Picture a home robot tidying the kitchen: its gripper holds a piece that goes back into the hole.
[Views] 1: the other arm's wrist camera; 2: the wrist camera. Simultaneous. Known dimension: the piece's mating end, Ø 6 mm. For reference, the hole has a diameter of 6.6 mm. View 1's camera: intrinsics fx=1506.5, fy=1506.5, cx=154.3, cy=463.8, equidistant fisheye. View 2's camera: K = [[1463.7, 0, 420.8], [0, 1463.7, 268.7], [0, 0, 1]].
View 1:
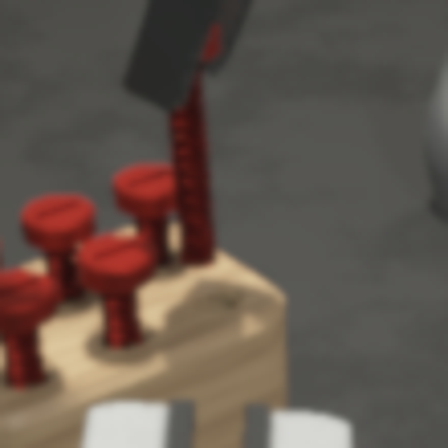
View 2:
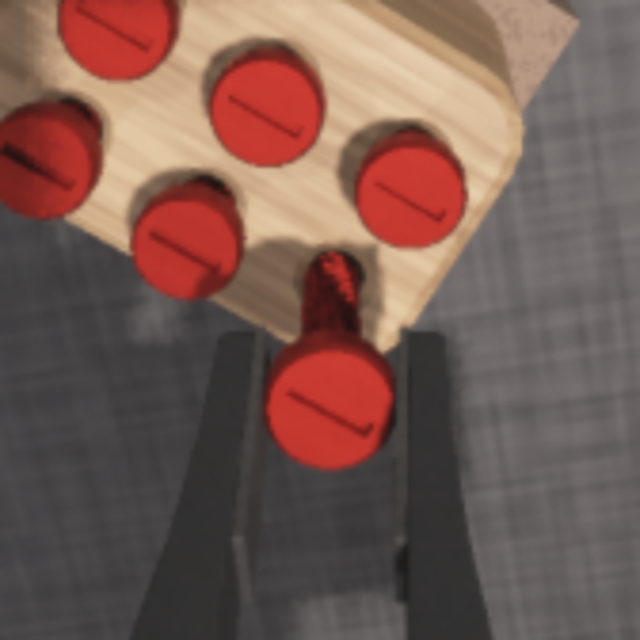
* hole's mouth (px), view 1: (214, 297)
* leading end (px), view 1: (198, 262)
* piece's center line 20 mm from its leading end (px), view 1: (188, 136)
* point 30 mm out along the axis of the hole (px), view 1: (206, 115)
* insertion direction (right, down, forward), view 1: [0.06, 0.80, 0.60]
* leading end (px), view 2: (331, 280)
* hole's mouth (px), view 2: (335, 280)
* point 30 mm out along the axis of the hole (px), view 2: (315, 396)
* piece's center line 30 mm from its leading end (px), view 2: (330, 380)
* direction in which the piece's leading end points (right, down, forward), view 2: [-0.06, -0.29, 0.96]
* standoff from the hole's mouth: 6 mm
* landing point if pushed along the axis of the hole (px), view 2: (334, 261)
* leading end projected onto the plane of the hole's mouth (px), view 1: (200, 294)
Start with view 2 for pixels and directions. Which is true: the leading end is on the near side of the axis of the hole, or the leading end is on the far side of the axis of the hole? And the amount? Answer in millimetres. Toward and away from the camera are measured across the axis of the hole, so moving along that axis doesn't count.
near side, 2 mm
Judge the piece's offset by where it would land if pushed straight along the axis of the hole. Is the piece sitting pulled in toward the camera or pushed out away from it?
Pulled in toward the camera, 2 mm.
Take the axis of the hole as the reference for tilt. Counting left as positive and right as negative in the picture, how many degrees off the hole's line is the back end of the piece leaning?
-3°
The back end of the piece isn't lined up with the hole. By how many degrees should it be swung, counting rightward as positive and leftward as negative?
-3°
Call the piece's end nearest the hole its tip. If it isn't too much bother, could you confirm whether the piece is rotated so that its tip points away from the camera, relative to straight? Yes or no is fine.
Yes
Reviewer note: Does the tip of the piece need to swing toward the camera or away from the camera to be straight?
The tip needs to swing 4° toward the camera.
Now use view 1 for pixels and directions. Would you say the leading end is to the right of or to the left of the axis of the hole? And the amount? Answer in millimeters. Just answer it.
left, 2 mm
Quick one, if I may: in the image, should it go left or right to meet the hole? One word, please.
right
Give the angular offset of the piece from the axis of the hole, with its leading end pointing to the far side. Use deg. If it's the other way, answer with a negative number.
-5
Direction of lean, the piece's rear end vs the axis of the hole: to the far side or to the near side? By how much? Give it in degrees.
far side, 5°
